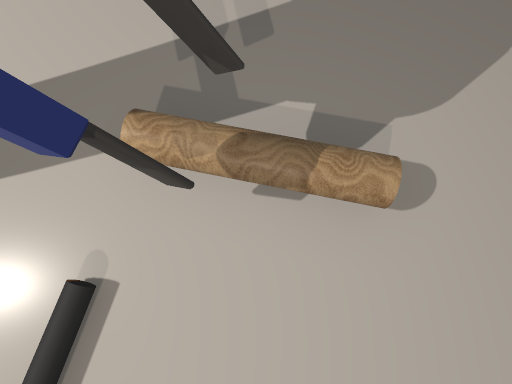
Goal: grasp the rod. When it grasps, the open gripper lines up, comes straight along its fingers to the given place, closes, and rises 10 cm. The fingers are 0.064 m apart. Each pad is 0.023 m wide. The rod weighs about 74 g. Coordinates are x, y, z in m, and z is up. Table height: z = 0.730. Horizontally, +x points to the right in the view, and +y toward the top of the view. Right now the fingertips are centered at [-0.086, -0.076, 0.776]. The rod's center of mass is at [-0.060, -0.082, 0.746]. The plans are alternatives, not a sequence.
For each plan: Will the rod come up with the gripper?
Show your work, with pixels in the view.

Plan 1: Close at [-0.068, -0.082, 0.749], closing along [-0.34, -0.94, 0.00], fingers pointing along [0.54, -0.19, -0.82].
Open fingertips: [225, 204] and [262, 109]
Their height above the table: 0.019 m
Way in: clear.
The fingers overlap it by 0.023 m from their tips.
Width at the pads: 0.031 m
Once gripped, the pads press on it about 10° from head-on.
Weight: about 74 g
Center of mass: [257, 157]
The pads can hold that.
Answer: Yes

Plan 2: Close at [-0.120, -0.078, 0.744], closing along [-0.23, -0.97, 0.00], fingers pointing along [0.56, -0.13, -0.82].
Open fingertips: [144, 202] and [176, 108]
Their height above the table: 0.014 m
Way in: clear.
The fingers overlap it by 0.026 m from their tips.
Width at the pads: 0.032 m
Once gripped, the pads press on it about 5° from head-on.
Weight: about 74 g
Center of mass: [257, 157]
The pads can hold that.
Answer: Yes

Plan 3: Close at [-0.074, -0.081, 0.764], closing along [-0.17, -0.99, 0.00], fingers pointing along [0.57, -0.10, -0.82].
Open fingertips: [219, 199] and [242, 93]
Their height above the table: 0.034 m
Way in: clear.
The fingers overlap it by 0.004 m from their tips.
They meet a corner or a slope.
That's too steep for friction to hold.
Answer: No

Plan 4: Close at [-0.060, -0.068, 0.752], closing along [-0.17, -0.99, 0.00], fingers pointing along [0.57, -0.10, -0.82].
Open fingertips: [248, 181] and [266, 85]
Their height above the table: 0.022 m
Way in: clear.
The fingers overlap it by 0.019 m from their tips.
Width at the pads: 0.030 m
Once gripped, the pads press on it about 10° from head-on.
Weight: about 74 g
Center of mass: [257, 157]
The pads can hold that.
Answer: Yes

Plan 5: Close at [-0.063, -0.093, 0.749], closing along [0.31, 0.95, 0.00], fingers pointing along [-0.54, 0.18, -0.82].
Open fingertips: [234, 223] and [268, 125]
Their height above the table: 0.019 m
Way in: clear.
The fingers overlap it by 0.024 m from their tips.
Width at the pads: 0.031 m
Once gripped, the pads press on it about 5° from head-on.
Weight: about 74 g
Center of mass: [257, 157]
The pads can hold that.
Answer: Yes

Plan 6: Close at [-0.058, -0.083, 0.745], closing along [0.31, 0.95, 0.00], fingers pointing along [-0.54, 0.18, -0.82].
Open fingertips: [244, 207] and [276, 113]
Their height above the table: 0.015 m
Way in: clear.
The fingers overlap it by 0.027 m from their tips.
Width at the pads: 0.032 m
Once gripped, the pads press on it about 10° from head-on.
Weight: about 74 g
Center of mass: [257, 157]
The pads can hold that.
Answer: Yes
